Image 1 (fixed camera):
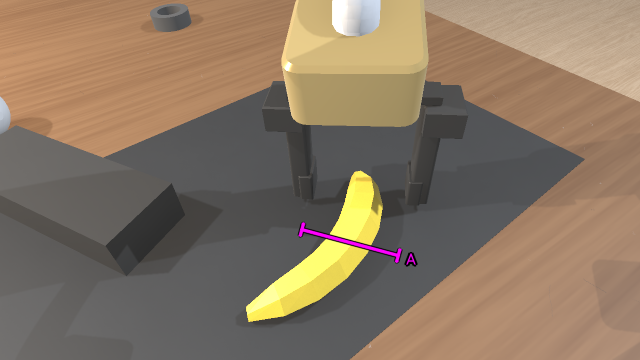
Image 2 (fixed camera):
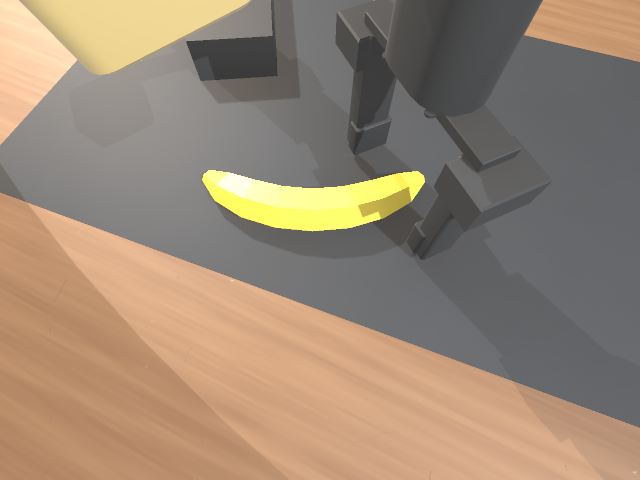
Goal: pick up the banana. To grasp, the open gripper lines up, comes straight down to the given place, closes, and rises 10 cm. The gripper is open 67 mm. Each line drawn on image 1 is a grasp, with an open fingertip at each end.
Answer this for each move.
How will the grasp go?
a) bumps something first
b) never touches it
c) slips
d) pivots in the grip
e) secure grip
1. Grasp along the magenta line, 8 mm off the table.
e
